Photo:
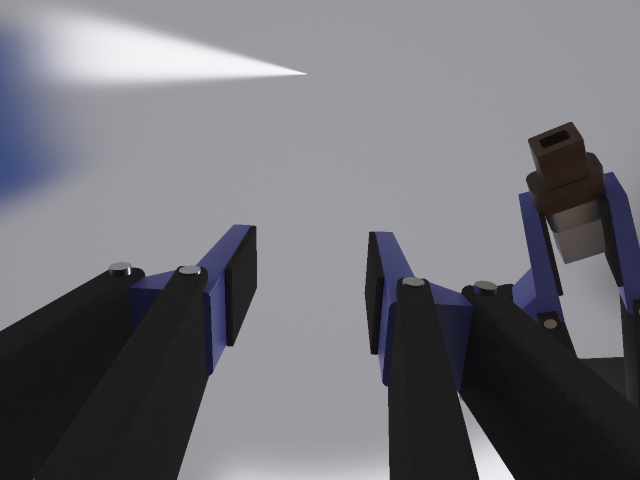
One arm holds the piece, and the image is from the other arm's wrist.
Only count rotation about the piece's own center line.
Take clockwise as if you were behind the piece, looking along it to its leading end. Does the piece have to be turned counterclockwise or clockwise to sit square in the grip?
counterclockwise
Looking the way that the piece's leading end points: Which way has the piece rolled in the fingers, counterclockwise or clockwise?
clockwise
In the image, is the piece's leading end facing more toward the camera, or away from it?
toward
